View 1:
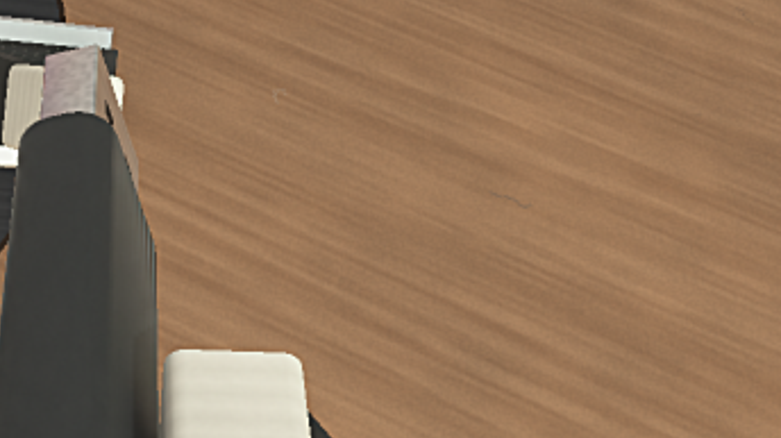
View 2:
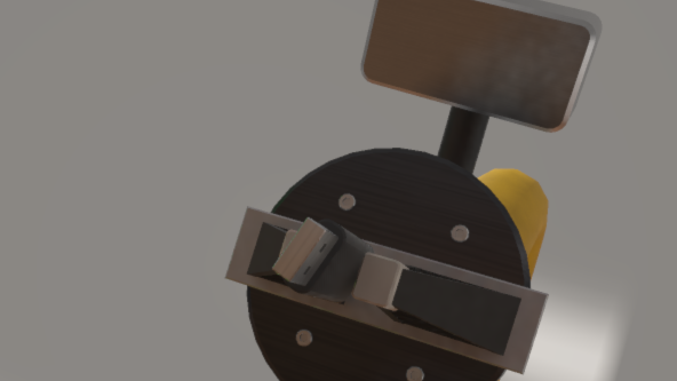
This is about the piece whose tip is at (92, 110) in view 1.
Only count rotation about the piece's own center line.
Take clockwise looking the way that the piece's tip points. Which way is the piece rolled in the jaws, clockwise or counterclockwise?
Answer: Counterclockwise
